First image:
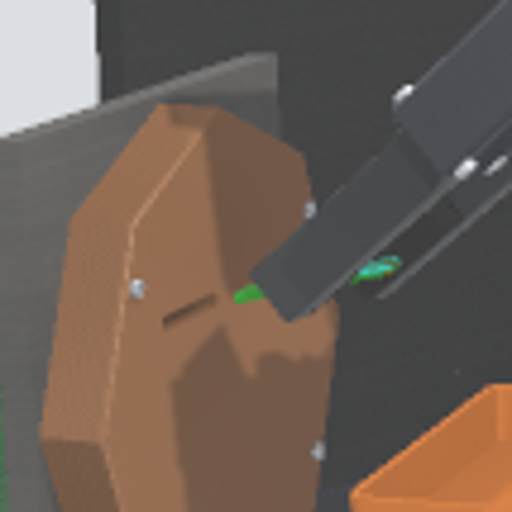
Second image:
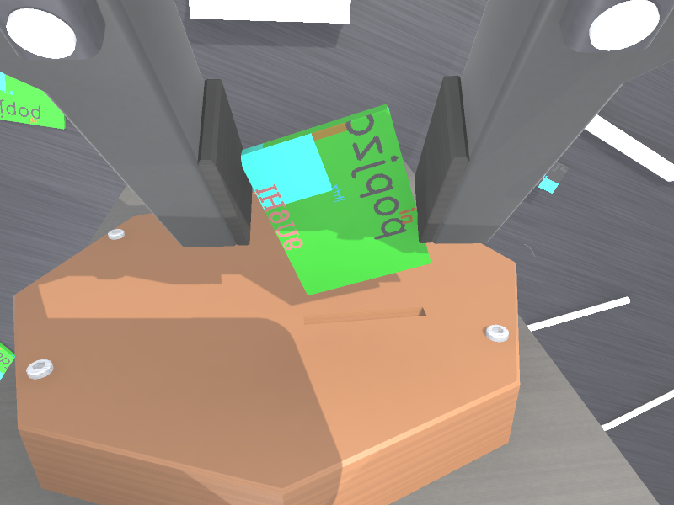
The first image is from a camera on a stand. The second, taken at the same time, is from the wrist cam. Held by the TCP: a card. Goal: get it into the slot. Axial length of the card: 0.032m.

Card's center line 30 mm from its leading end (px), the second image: (315, 141)
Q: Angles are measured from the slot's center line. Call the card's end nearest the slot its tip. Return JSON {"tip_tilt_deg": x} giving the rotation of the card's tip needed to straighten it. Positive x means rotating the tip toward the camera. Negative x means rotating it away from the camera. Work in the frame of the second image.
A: {"tip_tilt_deg": 14.3}
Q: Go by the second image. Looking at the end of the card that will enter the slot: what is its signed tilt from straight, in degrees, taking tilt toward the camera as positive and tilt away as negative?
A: -14.3°
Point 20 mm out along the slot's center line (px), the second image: (366, 227)
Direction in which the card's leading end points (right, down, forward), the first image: [-0.96, 0.19, 0.22]
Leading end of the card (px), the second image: (368, 276)
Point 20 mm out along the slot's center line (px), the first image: (278, 317)
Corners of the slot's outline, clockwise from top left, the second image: (303, 315), (422, 306), (426, 315), (304, 324)
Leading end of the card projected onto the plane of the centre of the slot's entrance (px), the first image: (190, 290)
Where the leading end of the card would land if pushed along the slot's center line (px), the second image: (366, 327)
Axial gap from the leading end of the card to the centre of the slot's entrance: 1.2 cm
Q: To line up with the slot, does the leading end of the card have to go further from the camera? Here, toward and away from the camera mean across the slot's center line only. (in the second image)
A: Yes
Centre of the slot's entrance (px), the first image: (190, 311)
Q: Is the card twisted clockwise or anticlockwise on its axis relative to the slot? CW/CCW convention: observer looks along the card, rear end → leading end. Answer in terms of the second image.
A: Clockwise
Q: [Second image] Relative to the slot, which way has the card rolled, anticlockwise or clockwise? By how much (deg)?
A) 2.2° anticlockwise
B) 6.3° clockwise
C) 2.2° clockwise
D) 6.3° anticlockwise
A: B
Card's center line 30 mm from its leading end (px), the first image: (386, 266)
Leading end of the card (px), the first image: (242, 294)
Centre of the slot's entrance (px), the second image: (364, 315)
